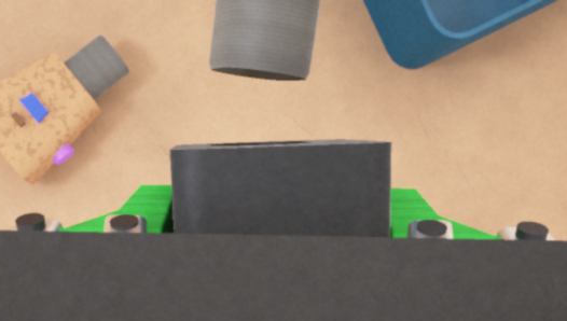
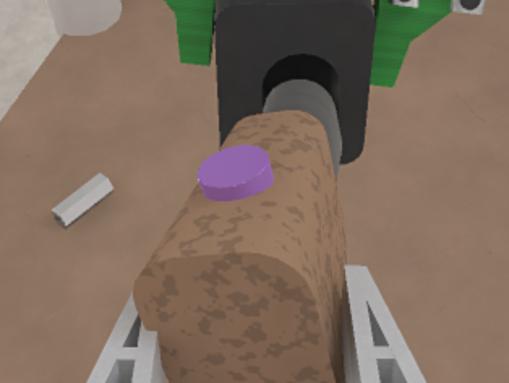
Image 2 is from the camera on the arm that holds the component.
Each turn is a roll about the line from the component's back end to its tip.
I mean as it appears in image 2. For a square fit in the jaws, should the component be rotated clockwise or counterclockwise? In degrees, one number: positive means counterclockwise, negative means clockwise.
-13
